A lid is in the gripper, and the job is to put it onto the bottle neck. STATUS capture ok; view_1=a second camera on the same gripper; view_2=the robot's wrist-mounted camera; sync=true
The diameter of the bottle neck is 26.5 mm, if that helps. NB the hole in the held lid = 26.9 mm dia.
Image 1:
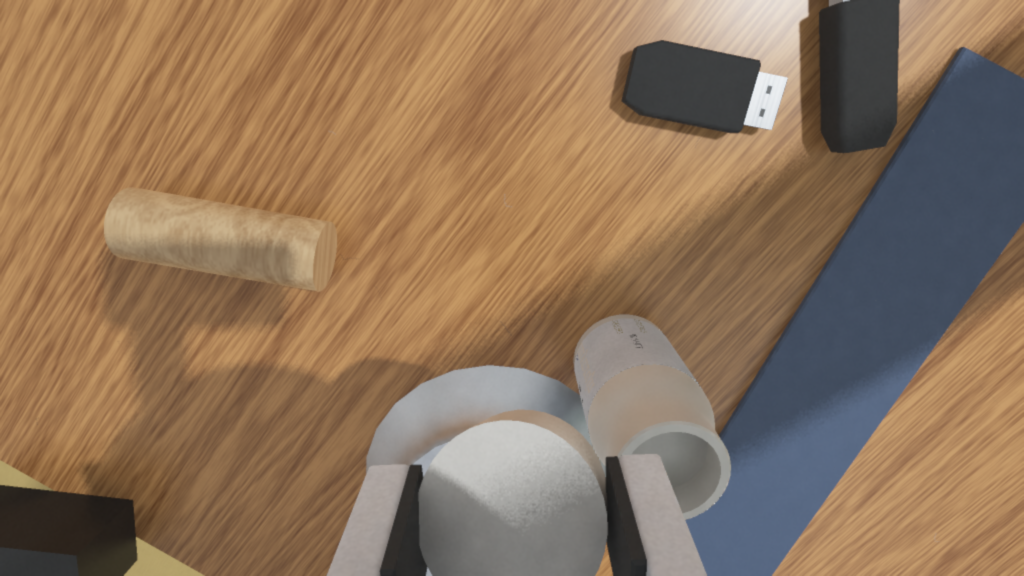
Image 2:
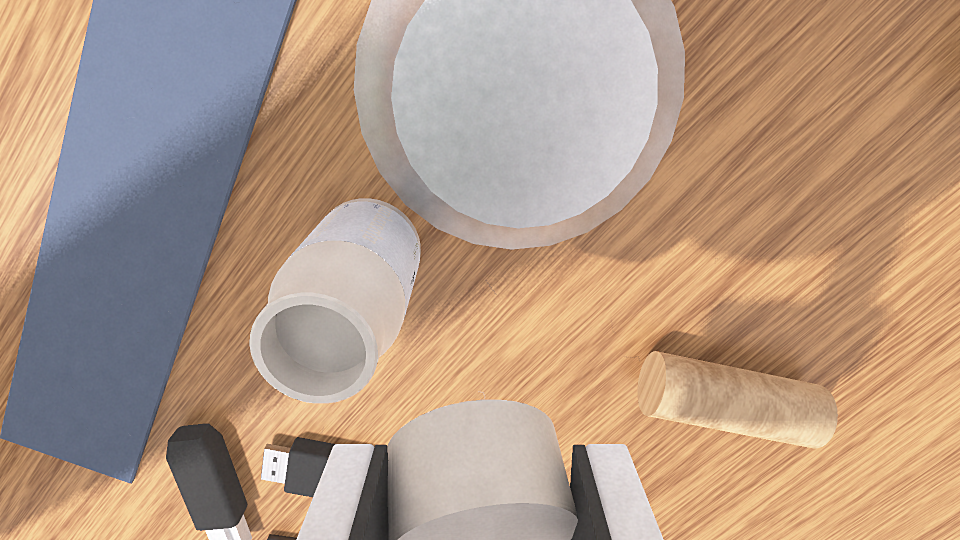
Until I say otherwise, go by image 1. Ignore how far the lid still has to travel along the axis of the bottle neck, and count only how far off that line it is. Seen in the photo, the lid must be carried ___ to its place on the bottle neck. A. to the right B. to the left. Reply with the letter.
A
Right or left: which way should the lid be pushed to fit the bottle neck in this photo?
It should be pushed to the right.
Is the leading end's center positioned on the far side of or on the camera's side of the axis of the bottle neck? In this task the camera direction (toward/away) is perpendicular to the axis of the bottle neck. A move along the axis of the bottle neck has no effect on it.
Camera's side
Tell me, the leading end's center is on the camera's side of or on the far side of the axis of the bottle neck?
Camera's side
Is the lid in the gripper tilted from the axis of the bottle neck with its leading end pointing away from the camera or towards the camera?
Away
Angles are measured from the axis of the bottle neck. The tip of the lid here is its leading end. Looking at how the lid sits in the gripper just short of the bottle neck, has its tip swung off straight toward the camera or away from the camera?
Its tip has swung 25° away from the camera.
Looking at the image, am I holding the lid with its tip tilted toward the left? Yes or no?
No
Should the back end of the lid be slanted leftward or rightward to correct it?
It should be slanted rightward.
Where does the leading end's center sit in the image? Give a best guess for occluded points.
[525, 492]
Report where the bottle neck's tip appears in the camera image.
[672, 474]
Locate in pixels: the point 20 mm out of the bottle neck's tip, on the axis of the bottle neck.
[700, 539]
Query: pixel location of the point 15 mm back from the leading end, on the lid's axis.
[511, 515]
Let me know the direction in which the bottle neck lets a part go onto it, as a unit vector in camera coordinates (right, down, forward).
[0.00, -0.29, 0.96]
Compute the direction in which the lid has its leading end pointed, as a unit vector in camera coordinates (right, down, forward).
[0.17, 0.11, 0.98]
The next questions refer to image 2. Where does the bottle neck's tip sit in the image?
[313, 351]
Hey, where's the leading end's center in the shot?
[471, 444]
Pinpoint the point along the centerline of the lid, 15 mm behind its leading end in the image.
[483, 527]
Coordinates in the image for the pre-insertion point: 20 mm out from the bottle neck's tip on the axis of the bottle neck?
[281, 411]
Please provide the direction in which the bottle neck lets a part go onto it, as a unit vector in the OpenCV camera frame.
[0.00, -0.38, 0.93]
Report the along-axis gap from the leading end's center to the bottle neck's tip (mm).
17 mm
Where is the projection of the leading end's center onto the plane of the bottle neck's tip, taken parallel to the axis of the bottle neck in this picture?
[472, 391]
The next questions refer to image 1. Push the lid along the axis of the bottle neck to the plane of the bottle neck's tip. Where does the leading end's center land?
[524, 443]
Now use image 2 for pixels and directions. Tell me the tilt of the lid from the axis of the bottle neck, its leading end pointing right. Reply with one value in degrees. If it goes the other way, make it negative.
-14
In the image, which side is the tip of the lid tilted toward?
Left
